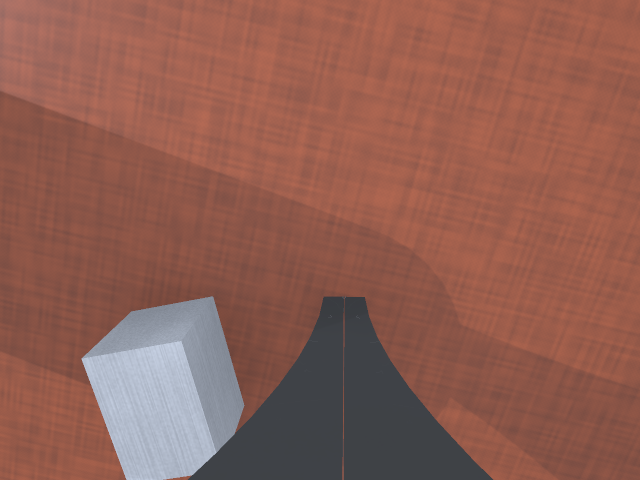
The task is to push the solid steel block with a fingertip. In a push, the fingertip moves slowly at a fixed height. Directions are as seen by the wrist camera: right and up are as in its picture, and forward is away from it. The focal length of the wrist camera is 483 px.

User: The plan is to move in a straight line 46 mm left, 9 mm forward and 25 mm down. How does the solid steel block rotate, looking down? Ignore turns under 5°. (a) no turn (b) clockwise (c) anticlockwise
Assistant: b
